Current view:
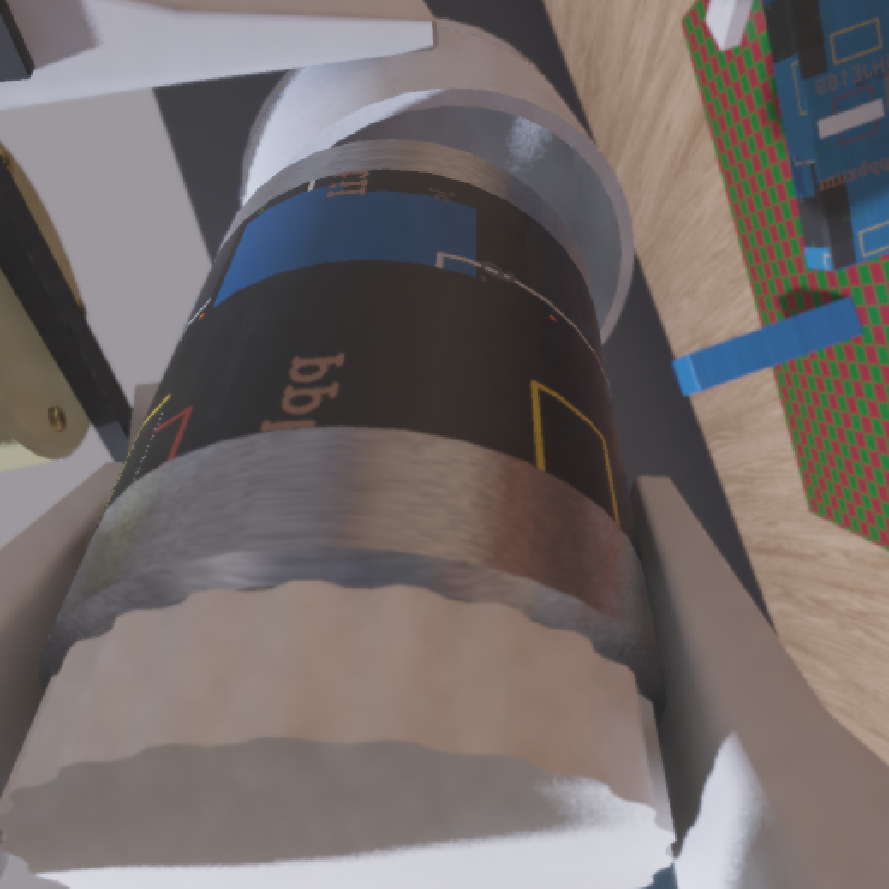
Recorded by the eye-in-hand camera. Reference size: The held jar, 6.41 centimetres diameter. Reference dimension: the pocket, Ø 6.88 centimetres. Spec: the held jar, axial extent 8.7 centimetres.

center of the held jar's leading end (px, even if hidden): (408, 318)
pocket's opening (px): (446, 296)
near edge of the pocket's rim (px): (399, 113)
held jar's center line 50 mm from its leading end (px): (384, 548)
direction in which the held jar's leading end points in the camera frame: [-0.01, -0.74, 0.67]
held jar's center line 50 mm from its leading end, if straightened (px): (463, 541)
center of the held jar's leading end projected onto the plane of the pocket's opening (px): (400, 288)
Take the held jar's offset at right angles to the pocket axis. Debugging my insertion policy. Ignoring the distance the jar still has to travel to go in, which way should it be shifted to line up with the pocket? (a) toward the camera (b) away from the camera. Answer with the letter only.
b
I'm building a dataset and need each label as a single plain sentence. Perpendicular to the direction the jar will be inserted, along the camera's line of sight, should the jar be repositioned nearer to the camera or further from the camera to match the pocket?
It should be repositioned further from the camera.
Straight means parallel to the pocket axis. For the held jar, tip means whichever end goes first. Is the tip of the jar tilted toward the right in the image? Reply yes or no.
yes
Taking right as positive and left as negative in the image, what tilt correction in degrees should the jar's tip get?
-12°
